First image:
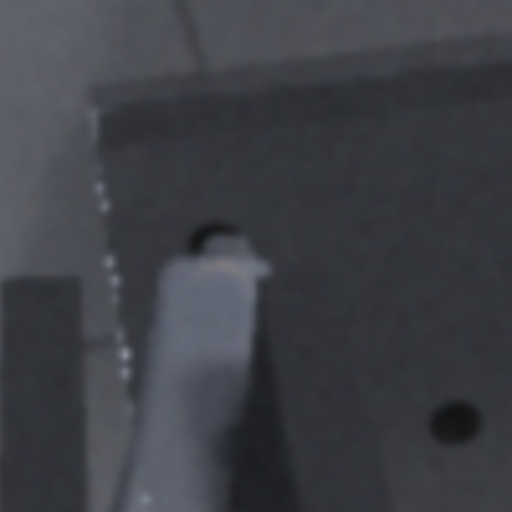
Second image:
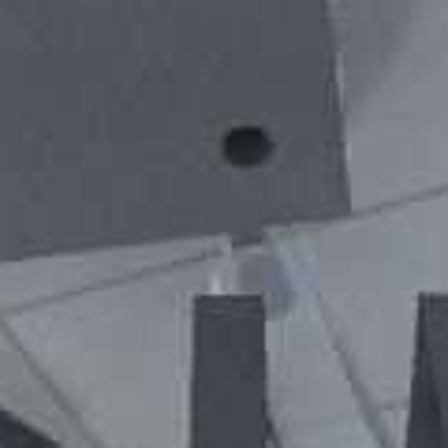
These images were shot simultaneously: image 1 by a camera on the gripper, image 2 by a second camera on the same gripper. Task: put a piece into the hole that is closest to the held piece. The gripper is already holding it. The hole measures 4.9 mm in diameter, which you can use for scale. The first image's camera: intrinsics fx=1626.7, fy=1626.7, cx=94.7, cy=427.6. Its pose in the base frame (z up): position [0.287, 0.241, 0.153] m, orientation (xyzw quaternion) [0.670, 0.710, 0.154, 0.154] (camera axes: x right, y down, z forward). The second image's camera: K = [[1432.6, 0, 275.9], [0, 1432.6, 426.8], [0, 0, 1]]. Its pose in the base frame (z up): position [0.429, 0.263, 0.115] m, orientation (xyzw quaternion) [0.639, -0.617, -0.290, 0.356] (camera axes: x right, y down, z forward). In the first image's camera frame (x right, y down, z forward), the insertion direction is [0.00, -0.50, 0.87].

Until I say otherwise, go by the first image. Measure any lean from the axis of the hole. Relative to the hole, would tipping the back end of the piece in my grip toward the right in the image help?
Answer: Yes
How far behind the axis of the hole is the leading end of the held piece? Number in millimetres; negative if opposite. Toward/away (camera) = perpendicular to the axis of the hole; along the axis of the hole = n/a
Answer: -3.3
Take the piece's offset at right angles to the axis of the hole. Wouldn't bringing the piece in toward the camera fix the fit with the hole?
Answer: No
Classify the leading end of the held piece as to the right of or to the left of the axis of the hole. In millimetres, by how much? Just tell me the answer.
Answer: right, 1.0 mm
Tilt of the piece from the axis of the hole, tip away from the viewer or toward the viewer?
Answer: toward
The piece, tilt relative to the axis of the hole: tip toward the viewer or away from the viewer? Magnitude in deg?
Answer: toward, 7°
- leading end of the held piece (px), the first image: [227, 255]
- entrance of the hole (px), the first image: [214, 248]
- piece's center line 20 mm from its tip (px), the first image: [198, 401]
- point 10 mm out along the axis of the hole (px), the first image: [222, 296]
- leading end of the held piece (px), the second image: [247, 241]
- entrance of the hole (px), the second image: [246, 147]
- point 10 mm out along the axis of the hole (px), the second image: [251, 217]
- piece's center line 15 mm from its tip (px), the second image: [285, 335]
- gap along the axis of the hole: 9.4 mm
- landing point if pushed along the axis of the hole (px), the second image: [243, 175]
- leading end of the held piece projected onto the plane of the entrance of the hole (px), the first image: [220, 212]
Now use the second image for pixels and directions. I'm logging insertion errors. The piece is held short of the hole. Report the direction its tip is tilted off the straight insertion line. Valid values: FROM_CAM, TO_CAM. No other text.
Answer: FROM_CAM
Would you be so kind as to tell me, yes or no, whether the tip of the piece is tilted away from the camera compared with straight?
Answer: Yes
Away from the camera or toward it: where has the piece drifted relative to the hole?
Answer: Away from it
